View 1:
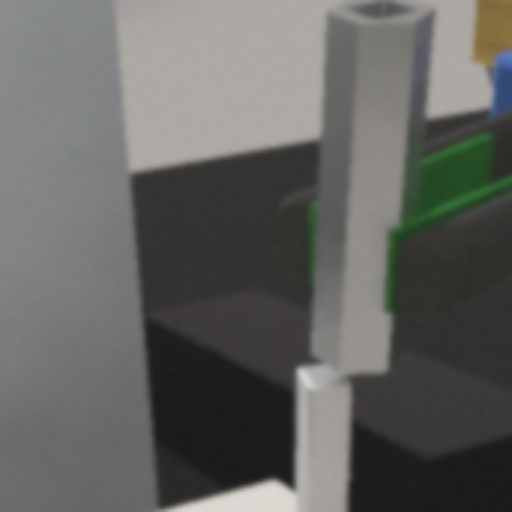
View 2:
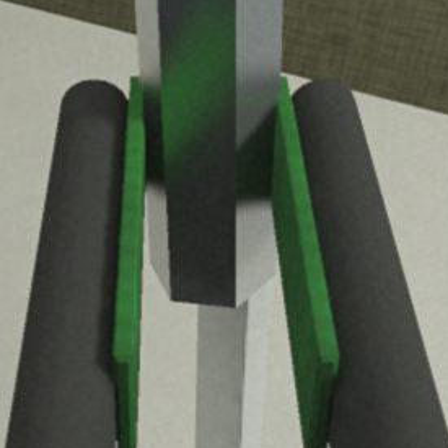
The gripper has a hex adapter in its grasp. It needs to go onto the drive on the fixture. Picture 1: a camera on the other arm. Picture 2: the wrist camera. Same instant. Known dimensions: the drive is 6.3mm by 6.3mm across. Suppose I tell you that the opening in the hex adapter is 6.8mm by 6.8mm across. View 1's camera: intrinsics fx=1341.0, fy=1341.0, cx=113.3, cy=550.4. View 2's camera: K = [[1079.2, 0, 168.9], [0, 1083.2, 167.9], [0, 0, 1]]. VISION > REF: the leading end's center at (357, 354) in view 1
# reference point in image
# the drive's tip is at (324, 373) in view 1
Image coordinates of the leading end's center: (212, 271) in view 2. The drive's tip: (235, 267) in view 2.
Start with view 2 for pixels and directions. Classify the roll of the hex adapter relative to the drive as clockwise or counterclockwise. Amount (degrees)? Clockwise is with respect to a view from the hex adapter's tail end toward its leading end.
Counterclockwise, 19 degrees
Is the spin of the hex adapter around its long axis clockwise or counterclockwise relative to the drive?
Counterclockwise
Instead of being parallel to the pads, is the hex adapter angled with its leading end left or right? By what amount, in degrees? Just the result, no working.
Right, 2 degrees
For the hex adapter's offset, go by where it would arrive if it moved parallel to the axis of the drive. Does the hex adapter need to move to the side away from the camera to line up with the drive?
Yes
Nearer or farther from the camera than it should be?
nearer
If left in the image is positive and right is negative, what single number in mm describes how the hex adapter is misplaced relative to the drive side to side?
+2.5 mm
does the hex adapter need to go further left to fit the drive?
no
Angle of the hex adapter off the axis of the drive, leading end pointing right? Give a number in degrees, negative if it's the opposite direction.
+2
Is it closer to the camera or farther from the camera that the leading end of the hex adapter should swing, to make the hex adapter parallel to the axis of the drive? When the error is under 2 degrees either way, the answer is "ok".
ok
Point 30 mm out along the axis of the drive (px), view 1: (330, 170)
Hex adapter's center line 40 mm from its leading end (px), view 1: (376, 72)
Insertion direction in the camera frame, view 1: [0.07, 0.82, 0.57]
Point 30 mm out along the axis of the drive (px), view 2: (246, 17)
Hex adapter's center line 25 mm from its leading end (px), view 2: (208, 59)
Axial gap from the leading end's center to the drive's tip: 2.6 mm
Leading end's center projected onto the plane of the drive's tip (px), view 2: (211, 290)
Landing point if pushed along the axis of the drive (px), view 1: (357, 370)
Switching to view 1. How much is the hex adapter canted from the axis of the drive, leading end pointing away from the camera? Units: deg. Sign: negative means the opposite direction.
+2
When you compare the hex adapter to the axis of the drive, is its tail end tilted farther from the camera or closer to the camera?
Closer
